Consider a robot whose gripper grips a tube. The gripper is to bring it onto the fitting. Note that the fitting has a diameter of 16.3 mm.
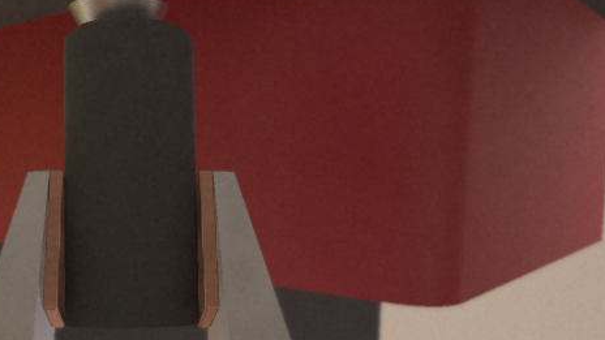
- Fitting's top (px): (118, 26)
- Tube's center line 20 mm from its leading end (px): (130, 163)
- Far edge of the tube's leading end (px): (128, 65)
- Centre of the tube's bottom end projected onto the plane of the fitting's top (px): (128, 26)
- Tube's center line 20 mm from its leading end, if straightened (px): (128, 165)

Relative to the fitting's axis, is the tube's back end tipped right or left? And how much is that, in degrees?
1° right

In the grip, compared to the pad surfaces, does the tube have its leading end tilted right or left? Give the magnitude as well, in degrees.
1° left

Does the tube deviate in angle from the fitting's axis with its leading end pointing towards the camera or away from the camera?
Away

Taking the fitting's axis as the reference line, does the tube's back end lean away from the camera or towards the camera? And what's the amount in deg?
12° towards
